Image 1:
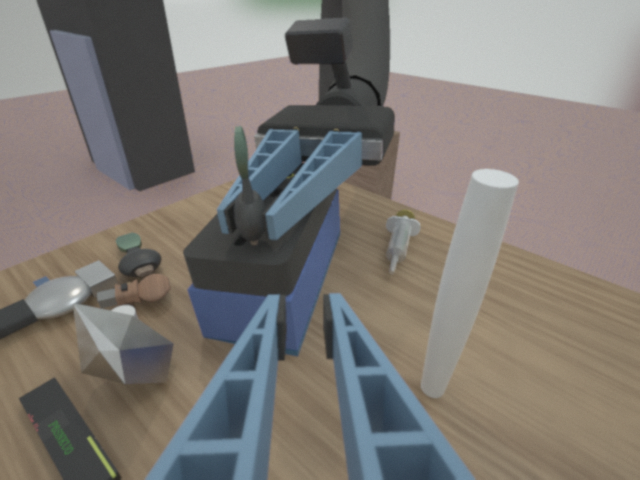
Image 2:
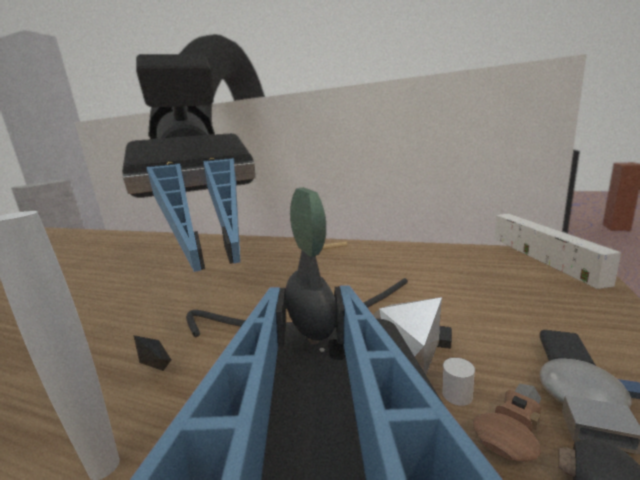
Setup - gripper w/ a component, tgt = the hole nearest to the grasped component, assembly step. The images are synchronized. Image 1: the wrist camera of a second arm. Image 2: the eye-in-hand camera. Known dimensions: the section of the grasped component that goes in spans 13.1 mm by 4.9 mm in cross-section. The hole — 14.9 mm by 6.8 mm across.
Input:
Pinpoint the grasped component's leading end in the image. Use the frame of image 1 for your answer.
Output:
(254,240)
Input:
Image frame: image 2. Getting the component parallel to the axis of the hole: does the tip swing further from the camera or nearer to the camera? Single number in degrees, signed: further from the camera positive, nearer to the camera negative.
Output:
-3
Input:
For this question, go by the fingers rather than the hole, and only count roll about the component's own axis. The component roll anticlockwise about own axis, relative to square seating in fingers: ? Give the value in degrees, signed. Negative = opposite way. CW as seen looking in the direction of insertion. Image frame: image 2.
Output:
+27
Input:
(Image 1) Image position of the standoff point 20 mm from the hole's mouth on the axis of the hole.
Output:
(236,210)
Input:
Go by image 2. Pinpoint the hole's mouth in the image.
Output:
(336,349)
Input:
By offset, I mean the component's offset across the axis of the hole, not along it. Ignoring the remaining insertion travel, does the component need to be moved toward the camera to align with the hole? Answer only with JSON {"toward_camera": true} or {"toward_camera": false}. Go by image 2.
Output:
{"toward_camera": true}
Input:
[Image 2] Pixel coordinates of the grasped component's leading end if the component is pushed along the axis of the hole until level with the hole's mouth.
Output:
(311,344)
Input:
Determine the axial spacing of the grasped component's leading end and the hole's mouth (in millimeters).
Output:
3.2 mm
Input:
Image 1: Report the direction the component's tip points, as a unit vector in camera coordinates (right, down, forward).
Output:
[0.04, 0.86, 0.51]
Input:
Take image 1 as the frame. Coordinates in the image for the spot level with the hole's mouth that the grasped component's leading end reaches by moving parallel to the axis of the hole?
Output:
(255,245)
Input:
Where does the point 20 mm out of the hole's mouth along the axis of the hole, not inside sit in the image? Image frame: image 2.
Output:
(336,307)
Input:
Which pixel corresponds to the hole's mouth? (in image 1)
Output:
(242,239)
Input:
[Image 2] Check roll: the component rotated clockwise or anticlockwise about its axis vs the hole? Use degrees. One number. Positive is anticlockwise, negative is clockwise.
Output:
+22
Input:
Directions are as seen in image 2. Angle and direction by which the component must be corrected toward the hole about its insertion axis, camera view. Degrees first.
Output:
22° clockwise
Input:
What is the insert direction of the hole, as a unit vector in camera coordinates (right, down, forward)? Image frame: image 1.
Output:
[0.06, 0.84, 0.55]
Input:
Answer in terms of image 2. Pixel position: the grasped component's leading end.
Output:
(311,337)
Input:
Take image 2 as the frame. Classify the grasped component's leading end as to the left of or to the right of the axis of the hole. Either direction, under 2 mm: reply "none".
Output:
left
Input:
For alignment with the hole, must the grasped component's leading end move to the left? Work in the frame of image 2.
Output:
no
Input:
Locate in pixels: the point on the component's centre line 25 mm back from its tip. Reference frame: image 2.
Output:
(309,286)
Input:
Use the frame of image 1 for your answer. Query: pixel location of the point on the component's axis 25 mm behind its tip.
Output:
(248,202)
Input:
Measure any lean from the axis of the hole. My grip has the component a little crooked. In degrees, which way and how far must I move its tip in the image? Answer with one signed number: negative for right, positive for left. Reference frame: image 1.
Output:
-2°
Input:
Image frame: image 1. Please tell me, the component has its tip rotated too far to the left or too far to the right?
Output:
Too far to the left.
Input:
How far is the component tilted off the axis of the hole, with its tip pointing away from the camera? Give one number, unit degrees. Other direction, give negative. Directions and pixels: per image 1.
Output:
-2
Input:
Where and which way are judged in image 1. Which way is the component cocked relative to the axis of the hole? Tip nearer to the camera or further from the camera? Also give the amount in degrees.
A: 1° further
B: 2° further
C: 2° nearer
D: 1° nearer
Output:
C
